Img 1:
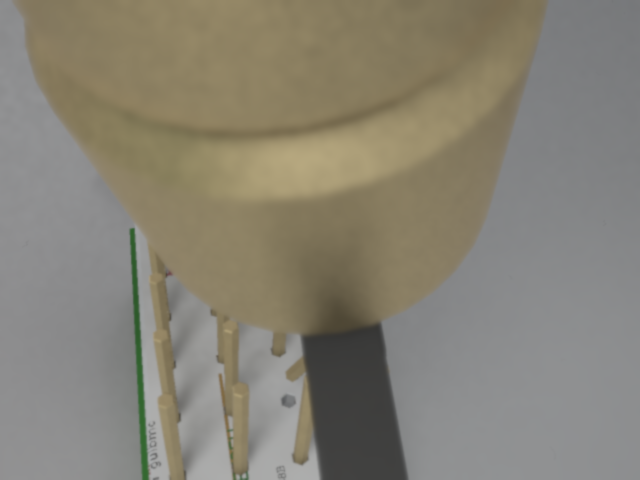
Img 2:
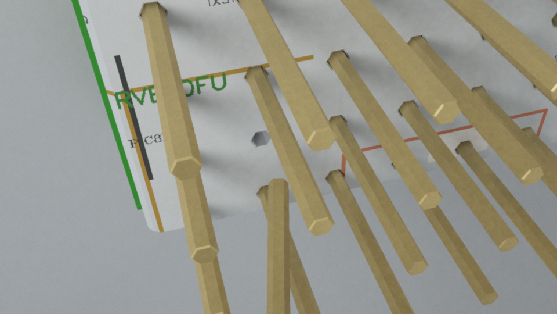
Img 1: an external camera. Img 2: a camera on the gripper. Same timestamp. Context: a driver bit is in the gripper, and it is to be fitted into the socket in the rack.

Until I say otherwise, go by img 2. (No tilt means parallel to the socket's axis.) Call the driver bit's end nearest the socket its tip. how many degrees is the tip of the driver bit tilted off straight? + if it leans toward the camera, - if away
+10°

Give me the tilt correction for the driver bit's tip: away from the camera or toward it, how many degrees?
Away from the camera, 10°

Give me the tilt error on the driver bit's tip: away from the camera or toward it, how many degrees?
Toward the camera, 10°

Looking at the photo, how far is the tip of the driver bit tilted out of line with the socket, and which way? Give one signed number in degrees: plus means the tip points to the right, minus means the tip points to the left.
18°

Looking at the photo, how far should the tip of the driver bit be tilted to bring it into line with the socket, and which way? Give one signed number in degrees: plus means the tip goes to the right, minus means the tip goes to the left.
-18°
